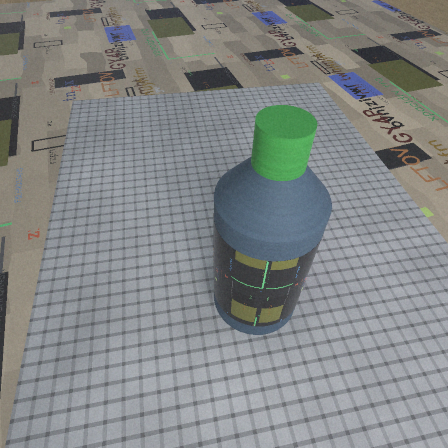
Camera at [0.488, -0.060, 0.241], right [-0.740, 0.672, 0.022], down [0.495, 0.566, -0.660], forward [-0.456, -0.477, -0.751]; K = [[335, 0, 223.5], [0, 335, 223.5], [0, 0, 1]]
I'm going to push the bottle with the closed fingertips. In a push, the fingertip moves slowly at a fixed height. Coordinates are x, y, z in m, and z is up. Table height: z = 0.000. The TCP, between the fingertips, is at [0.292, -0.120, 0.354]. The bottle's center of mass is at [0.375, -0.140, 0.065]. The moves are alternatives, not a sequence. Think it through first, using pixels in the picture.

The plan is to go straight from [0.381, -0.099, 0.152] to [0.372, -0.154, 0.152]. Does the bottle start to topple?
Center of mass: [263, 246]
Path: [350, 183] to [265, 118]
The push is 0.152 m up, and the edge of the base is 0.033 m past the center of mass.
Tipping takes table friction over about 0.2, and most tables have more.
Answer: Yes

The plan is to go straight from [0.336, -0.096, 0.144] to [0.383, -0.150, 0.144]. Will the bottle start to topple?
Center of mass: [263, 246]
Path: [405, 157] to [255, 144]
The push is 0.144 m up, and the edge of the base is 0.033 m past the center of mass.
Tipping takes table friction over about 0.2, and most tables have more.
Answer: Yes
